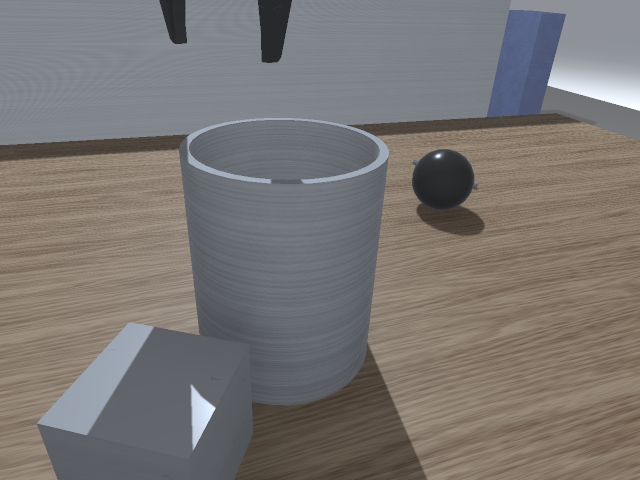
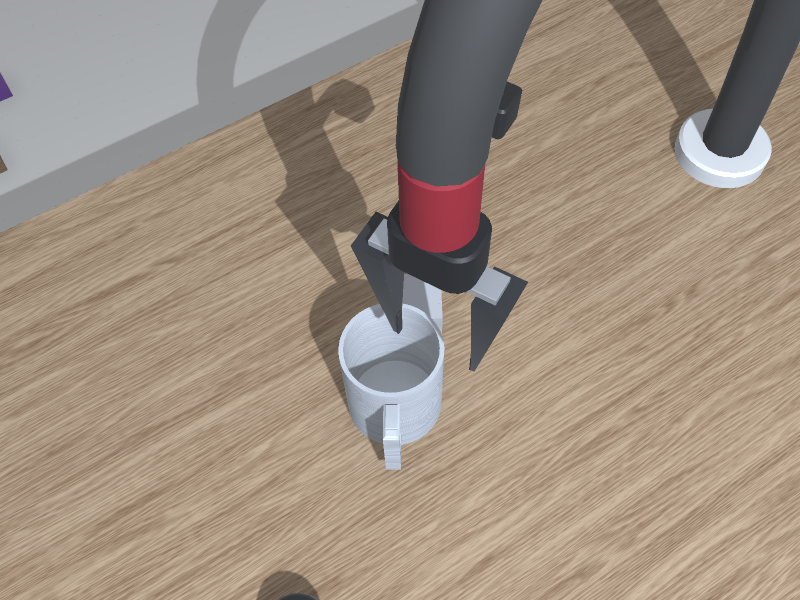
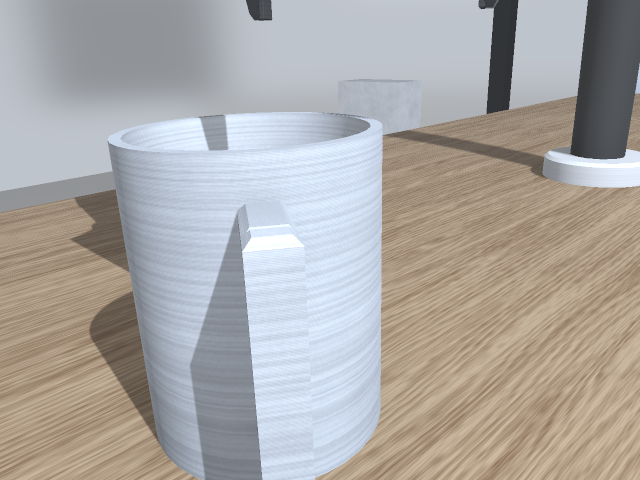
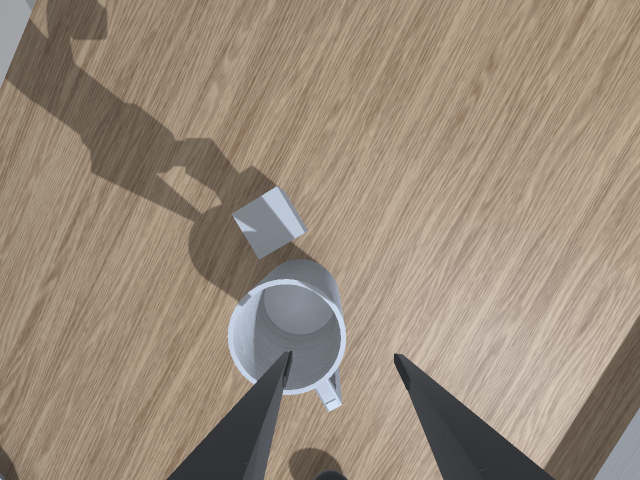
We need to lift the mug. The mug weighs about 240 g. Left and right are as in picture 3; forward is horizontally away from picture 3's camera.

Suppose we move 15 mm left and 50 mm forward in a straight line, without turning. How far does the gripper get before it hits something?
All the way
